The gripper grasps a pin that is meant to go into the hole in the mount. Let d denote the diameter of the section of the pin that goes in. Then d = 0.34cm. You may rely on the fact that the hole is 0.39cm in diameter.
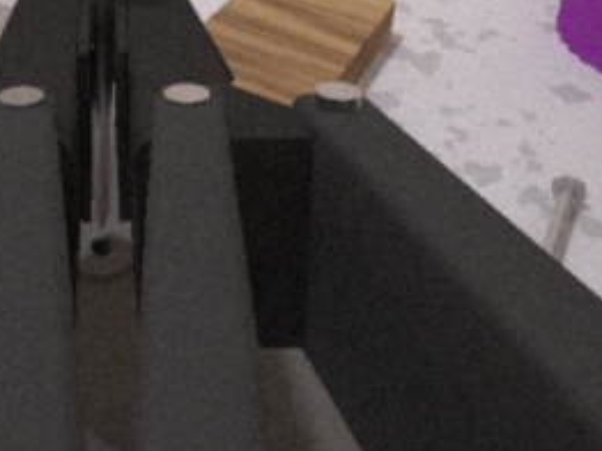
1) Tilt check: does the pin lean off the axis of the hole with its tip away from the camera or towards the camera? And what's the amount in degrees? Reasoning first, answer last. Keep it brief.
Tip at (101, 228)
30 mm back along its center line: (103, 97)
If it were straight, that would be at (98, 91)
The difference has a component of 5.1 px towards the camera
At about 4.01 px/mm, that's 5.1 / 4.01 = 1.3 mm
Its top leans asin(1.3 / 30) = 2° that way, so its tip points away from the camera
Final answer: away, 2°

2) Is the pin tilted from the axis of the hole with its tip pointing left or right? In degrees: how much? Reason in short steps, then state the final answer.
Tip at (101, 228)
30 mm back along its center line: (103, 97)
If it were straight, that would be at (98, 91)
The difference has a component of 3.9 px right
At about 6.31 px/mm, that's 3.9 / 6.31 = 0.6 mm
Its top leans asin(0.6 / 30) = 1° that way, so its tip points left
Final answer: left, 1°

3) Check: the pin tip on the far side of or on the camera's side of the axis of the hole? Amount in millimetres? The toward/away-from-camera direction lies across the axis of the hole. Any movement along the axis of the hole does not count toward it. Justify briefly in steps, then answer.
Tip at (101, 228), hole at (102, 245)
Gap along the axis ≈ 1.8 mm
Pushed straight in, it lands at (101, 235)
Its miss has a component of 10.1 px away from the camera
Scale that way ≈ 4.43 px/mm
Offset = 10.1 / 4.43 = 2.3 mm
Final answer: far side, 2.3 mm

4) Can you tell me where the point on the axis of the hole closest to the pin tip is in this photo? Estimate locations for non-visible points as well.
(101, 238)
